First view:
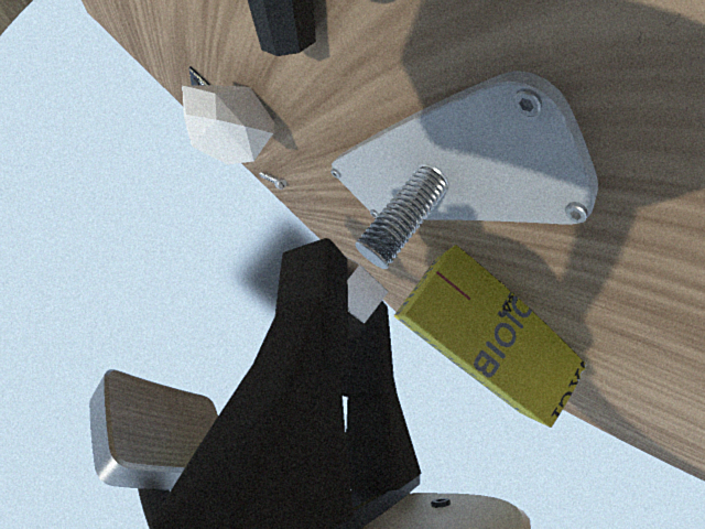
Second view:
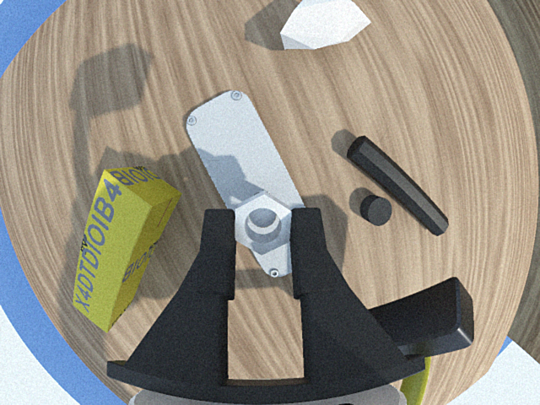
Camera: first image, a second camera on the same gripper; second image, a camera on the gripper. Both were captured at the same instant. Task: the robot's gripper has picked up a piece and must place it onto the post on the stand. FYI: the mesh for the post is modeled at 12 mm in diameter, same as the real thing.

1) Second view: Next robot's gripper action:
It's lined up and straight, so slide it straight on.
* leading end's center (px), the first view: [358, 272]
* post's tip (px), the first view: [370, 256]
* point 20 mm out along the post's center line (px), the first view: [325, 312]
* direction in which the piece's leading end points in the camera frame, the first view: [0.62, -0.77, 0.16]
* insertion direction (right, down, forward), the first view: [0.62, -0.77, 0.16]
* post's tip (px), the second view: [262, 214]
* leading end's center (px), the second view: [262, 218]
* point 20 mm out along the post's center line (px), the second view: [263, 229]
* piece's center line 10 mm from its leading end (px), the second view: [262, 226]
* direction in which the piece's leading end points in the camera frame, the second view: [-0.03, -0.19, 0.98]
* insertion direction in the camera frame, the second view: [-0.04, -0.18, 0.98]
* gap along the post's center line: 5.5 mm
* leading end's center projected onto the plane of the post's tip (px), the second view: [262, 215]
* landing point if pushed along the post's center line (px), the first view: [371, 256]
